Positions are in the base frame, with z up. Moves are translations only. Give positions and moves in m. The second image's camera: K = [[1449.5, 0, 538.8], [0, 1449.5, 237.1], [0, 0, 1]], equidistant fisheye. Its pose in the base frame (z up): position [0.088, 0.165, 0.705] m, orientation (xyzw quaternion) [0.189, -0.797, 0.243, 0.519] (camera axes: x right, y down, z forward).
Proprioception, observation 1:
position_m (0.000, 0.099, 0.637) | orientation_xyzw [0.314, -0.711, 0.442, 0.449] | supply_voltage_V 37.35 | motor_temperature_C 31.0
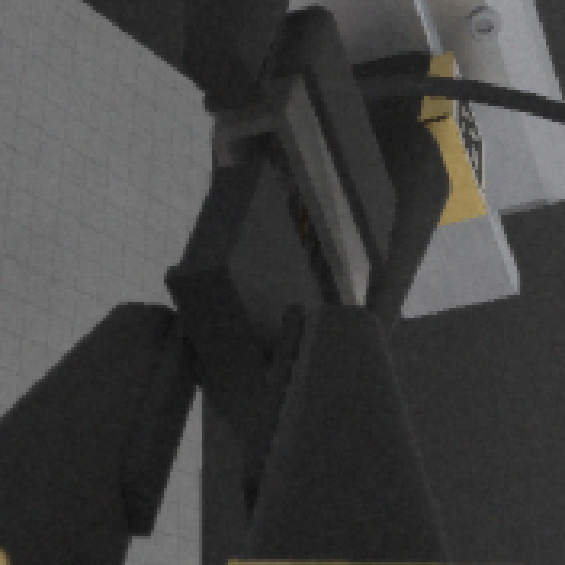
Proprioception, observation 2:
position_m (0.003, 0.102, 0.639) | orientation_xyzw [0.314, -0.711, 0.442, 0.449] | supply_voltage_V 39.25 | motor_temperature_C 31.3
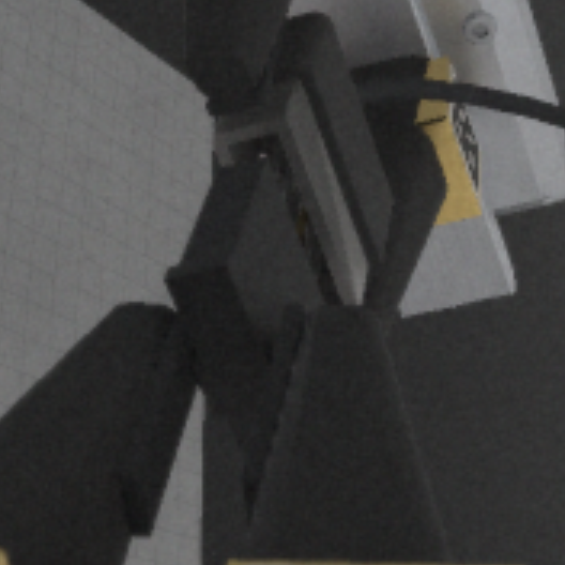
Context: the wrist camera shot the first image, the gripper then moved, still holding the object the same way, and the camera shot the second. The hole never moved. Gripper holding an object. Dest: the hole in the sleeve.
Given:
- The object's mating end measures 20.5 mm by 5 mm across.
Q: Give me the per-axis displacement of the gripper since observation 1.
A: (0.003, 0.003, 0.002)
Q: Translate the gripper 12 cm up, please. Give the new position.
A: (0.003, 0.102, 0.759)
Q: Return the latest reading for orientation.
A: [0.314, -0.711, 0.442, 0.449]
